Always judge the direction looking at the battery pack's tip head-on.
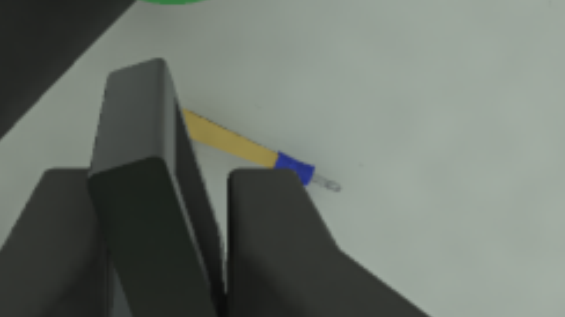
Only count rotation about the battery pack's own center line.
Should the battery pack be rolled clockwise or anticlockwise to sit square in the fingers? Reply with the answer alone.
Anticlockwise
